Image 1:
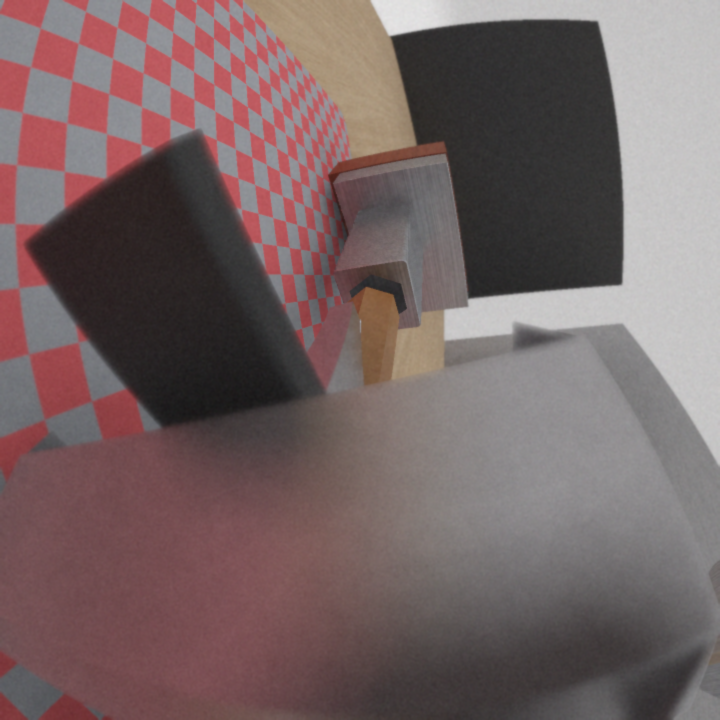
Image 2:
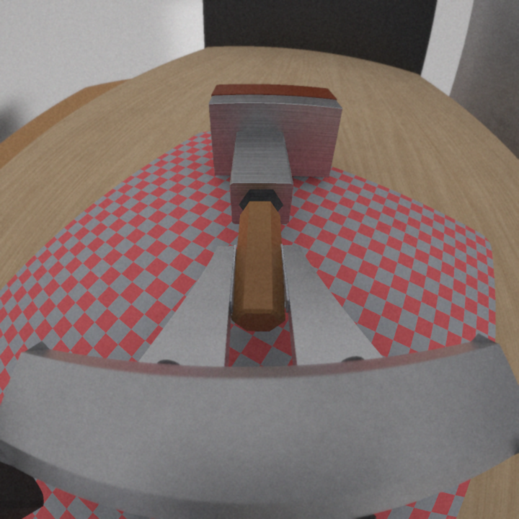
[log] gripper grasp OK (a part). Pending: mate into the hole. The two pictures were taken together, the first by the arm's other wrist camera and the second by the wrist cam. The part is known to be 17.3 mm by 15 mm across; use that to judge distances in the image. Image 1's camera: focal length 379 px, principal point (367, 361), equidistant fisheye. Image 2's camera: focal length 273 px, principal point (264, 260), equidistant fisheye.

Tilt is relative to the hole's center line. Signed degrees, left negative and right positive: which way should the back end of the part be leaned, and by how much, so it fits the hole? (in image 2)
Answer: +2°
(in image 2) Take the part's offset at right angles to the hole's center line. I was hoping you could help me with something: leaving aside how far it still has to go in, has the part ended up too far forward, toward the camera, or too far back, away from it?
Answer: back
